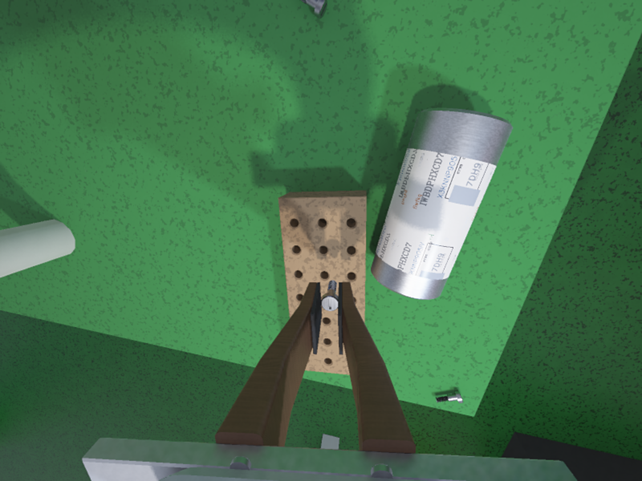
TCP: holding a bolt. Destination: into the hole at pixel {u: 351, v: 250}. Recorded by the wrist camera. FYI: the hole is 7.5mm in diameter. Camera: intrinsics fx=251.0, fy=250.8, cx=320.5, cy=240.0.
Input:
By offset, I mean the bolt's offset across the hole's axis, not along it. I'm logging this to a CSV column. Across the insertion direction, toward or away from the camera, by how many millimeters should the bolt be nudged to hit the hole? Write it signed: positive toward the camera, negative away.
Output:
15.9
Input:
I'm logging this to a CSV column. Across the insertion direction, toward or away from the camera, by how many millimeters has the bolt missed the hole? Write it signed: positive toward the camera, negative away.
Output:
-15.9
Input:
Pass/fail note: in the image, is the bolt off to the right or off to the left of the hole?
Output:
Off to the left
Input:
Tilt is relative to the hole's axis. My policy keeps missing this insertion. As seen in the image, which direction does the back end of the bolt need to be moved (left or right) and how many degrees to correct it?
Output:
Left, 3 degrees
